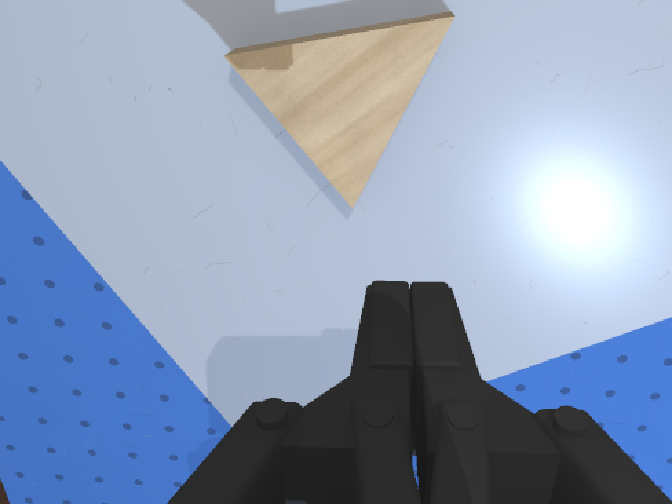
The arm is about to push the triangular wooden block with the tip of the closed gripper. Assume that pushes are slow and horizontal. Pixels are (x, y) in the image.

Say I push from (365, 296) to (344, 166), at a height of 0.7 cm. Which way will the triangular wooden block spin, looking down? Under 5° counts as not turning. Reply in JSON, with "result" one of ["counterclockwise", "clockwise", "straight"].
{"result": "straight"}
